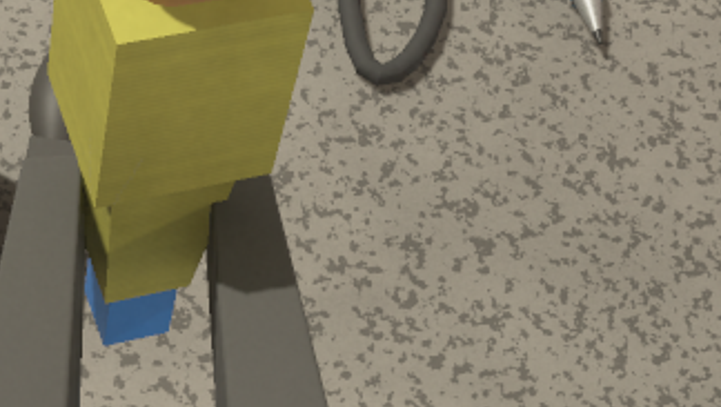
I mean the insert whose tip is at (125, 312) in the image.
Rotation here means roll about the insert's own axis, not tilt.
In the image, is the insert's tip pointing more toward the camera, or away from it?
Away
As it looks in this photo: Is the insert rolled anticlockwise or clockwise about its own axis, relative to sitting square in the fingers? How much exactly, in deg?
17° anticlockwise
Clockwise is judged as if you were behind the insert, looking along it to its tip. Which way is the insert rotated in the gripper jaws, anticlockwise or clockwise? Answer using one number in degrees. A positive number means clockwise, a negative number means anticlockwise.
-17
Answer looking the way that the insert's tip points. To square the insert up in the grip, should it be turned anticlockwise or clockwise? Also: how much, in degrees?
17° clockwise
